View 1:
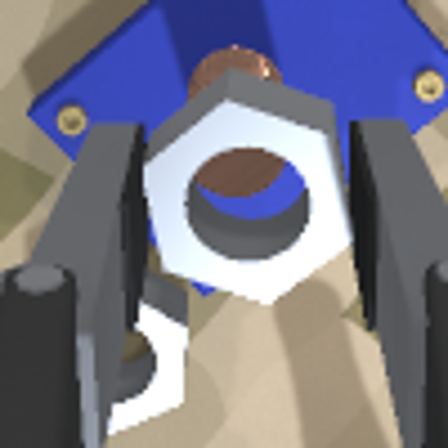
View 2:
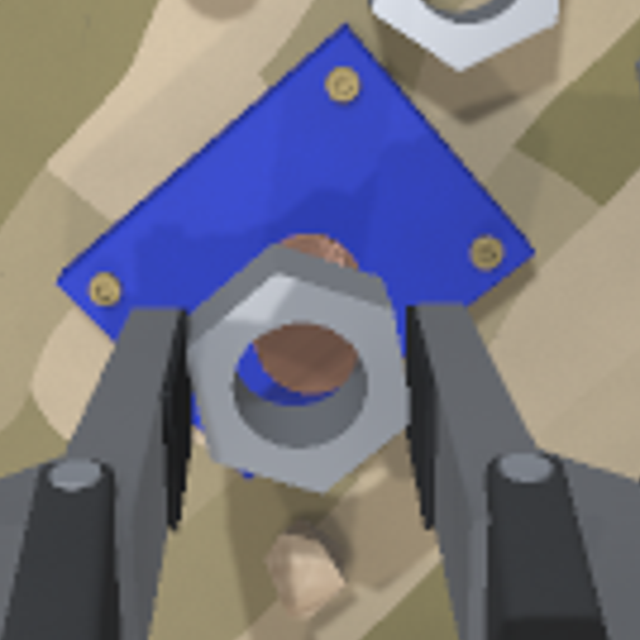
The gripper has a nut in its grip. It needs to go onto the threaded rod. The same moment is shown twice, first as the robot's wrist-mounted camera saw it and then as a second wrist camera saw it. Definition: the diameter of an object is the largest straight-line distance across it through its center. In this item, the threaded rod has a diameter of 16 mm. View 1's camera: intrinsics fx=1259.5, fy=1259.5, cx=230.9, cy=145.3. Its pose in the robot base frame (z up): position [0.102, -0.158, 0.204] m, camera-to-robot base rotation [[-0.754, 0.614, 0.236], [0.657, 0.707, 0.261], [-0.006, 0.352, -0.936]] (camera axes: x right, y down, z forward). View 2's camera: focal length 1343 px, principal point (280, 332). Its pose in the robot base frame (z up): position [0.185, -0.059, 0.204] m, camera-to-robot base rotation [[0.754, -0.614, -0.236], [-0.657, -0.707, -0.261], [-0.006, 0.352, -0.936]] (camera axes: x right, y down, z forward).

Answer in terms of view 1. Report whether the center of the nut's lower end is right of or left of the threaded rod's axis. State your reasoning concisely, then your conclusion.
Leading end at (251, 165), threaded rod at (235, 149)
Gap along the axis ≈ 4.2 mm
Pushed straight on, it lands at (250, 154)
Its miss has a component of 15.6 px right
Scale that way ≈ 6.96 px/mm
Offset = 15.6 / 6.96 = 2.2 mm
Final answer: Right
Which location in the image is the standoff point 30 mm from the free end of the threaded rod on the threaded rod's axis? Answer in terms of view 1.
(234, 237)
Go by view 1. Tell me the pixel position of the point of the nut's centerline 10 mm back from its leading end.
(248, 194)
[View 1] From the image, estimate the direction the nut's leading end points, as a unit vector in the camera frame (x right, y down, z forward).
[0.05, -0.37, 0.93]
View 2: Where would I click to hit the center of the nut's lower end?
(295, 348)
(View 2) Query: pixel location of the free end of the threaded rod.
(311, 342)
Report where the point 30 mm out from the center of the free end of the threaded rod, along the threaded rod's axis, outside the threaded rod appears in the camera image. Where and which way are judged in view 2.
(315, 437)
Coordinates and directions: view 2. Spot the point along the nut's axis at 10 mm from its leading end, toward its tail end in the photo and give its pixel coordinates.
(298, 376)
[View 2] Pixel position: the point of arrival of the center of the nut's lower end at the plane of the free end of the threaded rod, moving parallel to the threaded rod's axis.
(295, 337)
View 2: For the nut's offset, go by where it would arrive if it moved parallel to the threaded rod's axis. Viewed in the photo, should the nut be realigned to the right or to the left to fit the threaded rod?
Right
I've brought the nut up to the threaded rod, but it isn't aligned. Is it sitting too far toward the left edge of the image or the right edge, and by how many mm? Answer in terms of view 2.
The left edge, 2.2 mm
